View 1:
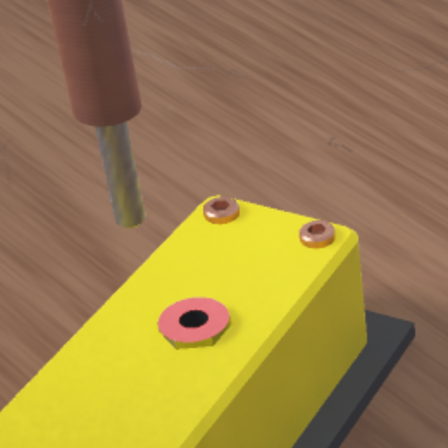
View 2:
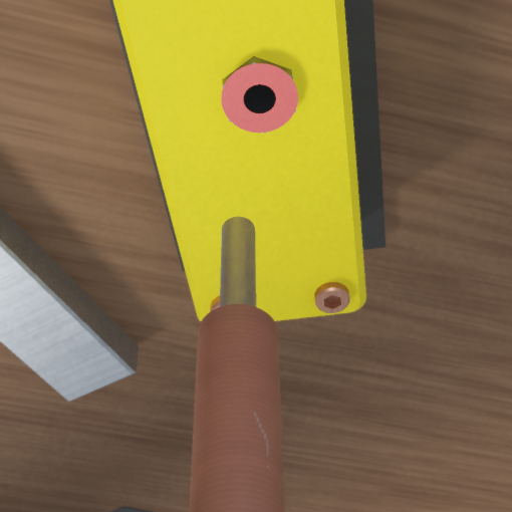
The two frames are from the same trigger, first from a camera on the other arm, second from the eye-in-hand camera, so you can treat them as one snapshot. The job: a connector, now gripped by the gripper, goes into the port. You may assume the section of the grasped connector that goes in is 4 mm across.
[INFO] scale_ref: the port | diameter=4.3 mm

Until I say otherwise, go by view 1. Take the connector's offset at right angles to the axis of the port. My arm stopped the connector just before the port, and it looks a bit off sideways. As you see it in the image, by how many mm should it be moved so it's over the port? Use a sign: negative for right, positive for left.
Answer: -5.7 mm

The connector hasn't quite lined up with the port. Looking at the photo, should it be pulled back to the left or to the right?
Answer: It should be pulled back to the right.

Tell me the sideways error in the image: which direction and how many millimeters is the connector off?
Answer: Left, 5.7 mm

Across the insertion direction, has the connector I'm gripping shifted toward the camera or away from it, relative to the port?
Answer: It has shifted toward the camera.

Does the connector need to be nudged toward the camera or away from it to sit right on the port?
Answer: Away from it
